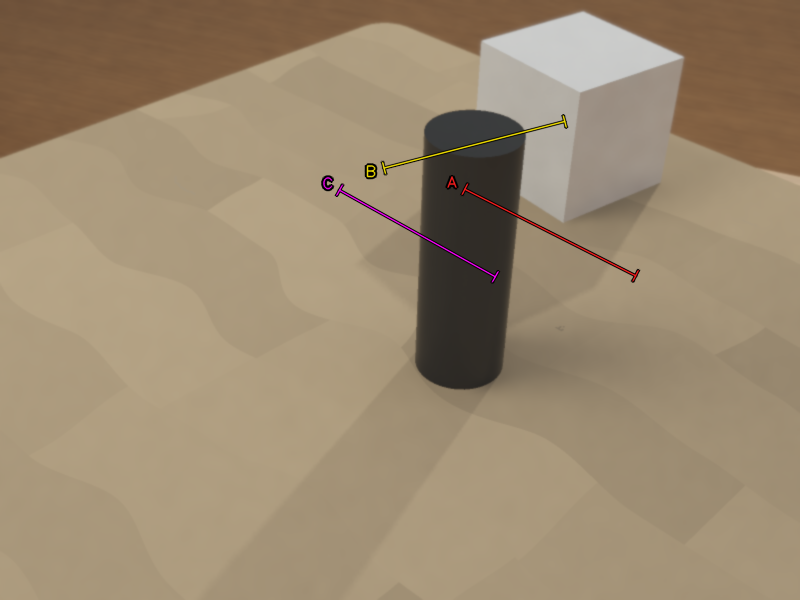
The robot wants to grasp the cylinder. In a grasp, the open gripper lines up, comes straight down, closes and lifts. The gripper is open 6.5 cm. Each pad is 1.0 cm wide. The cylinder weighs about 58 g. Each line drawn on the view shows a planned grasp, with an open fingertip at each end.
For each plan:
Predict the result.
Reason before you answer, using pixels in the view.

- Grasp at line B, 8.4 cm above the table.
Open fingertips: [384, 168] and [564, 121]
Way in: clear.
The fingers overlap it by 0.4 cm from their tips.
Width at the pads: 2.9 cm
Once gripped, the pads press on it head-on.
Weight: about 58 g
Center of mass: [466, 255], 0.0 cm horizontally from the middle of where it's gripped
The pads can hold that.
Answer: It's held firmly, and lifts cleanly.
